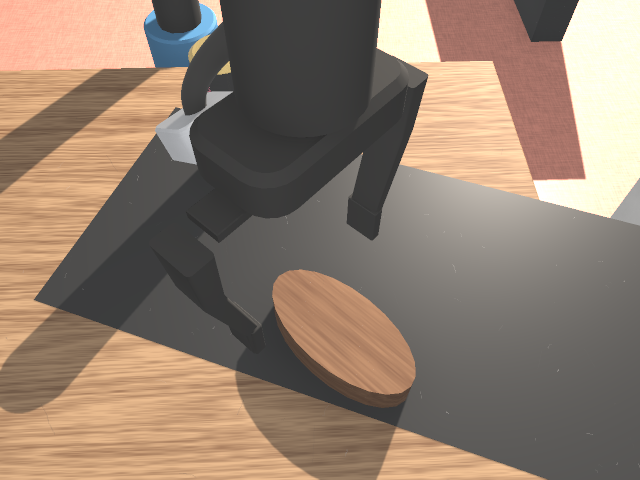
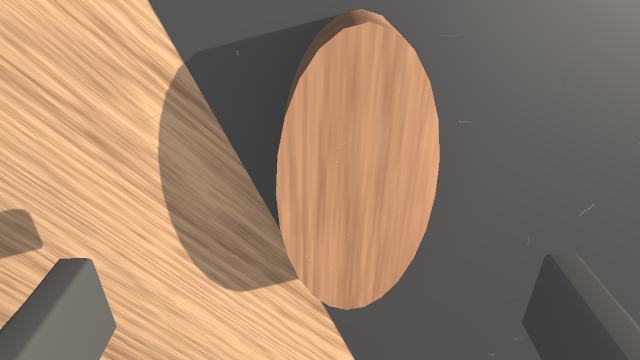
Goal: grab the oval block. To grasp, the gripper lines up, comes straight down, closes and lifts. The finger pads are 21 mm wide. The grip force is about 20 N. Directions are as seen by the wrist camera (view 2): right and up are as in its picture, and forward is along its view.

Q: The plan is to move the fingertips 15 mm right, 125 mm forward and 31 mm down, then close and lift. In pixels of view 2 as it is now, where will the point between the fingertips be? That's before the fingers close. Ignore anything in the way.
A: (346, 286)

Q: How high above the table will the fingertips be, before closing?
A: 11 mm

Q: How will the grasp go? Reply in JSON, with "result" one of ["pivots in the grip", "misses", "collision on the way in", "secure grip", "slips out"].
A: {"result": "slips out"}

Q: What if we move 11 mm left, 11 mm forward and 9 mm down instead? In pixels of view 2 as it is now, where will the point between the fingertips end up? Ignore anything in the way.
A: (279, 315)

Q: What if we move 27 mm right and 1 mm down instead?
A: (428, 295)

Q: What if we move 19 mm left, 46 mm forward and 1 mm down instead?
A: (267, 260)

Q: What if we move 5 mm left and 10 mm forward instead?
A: (302, 281)

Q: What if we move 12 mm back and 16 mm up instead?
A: (319, 235)

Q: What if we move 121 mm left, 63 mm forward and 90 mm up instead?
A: (16, 24)

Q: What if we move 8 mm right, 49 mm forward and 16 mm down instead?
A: (340, 299)
